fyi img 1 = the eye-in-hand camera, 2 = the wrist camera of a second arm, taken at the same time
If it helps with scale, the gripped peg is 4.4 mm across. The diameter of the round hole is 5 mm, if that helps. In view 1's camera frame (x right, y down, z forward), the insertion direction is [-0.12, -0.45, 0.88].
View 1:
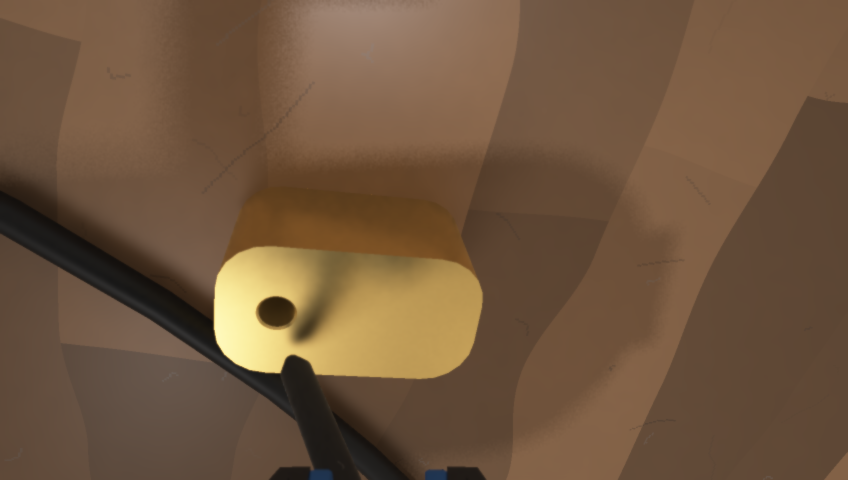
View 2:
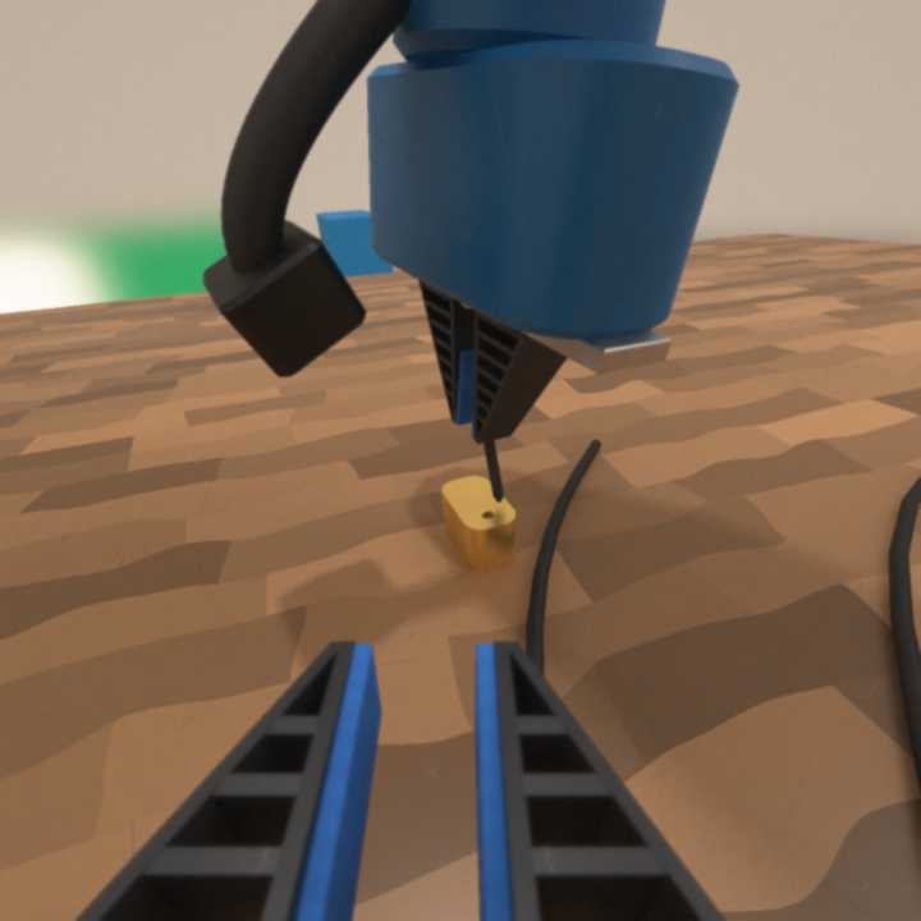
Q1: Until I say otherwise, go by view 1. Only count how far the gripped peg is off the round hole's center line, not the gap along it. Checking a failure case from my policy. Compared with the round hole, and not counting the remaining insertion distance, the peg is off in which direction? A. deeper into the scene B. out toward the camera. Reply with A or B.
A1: A
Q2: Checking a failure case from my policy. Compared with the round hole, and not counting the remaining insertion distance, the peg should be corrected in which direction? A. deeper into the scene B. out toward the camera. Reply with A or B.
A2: B
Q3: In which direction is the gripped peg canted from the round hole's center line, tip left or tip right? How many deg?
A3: 17° left
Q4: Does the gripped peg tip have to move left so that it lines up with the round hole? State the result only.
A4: yes
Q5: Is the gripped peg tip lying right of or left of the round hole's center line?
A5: right
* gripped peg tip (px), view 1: (291, 360)
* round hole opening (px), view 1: (276, 313)
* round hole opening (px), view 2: (488, 514)
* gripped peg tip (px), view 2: (499, 501)
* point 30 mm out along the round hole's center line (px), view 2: (485, 444)
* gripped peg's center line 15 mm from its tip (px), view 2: (492, 464)
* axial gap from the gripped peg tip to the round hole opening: 0.25 cm
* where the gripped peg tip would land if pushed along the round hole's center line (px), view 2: (499, 506)
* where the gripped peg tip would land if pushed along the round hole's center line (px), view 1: (292, 349)
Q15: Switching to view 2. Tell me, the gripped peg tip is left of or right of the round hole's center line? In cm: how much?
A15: 0.45 cm right
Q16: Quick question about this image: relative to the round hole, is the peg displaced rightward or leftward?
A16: It's displaced rightward.
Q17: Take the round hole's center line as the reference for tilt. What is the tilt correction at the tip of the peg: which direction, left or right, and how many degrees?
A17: Left, 8°
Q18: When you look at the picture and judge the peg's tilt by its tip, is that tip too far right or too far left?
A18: The tip is too far right.
